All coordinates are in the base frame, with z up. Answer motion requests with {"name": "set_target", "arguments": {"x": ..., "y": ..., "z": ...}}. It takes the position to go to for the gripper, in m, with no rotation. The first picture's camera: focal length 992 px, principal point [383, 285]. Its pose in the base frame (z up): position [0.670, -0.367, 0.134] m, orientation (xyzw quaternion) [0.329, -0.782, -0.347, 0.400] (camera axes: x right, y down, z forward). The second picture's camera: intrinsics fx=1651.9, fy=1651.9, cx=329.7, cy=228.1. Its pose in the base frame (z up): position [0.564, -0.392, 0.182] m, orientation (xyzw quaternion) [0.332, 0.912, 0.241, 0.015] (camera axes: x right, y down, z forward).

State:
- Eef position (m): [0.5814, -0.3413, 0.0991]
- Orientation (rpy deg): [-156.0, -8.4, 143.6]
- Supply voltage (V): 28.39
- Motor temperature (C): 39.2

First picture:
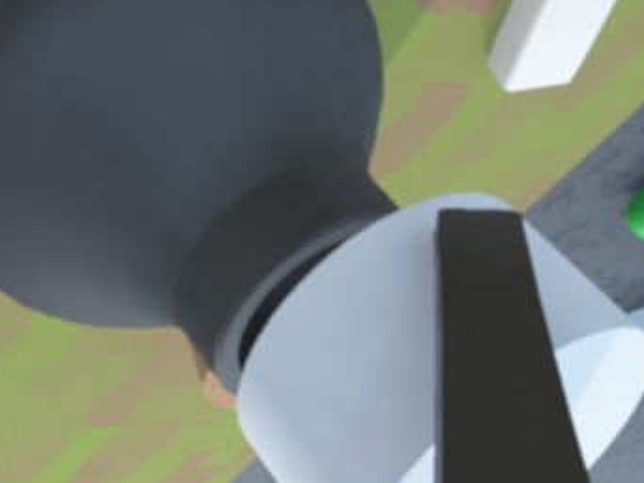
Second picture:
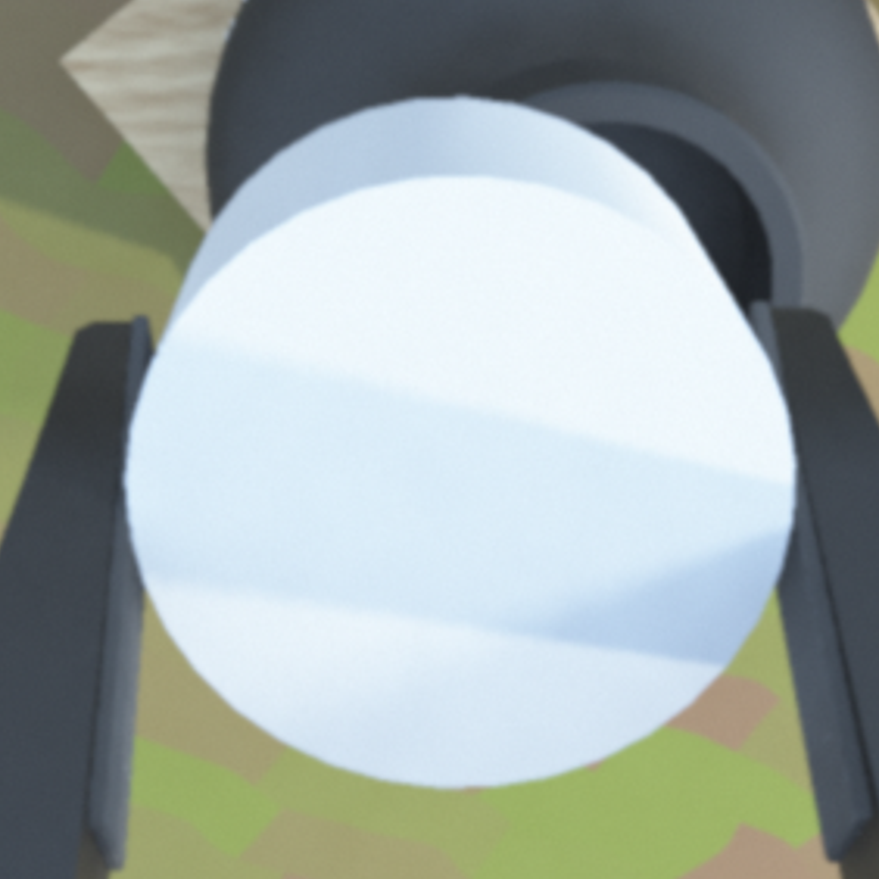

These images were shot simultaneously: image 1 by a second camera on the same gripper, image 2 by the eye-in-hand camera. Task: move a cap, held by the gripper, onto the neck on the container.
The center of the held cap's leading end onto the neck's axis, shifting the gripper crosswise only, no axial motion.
{"name": "set_target", "arguments": {"x": 0.5717, "y": -0.3352, "z": 0.1006}}
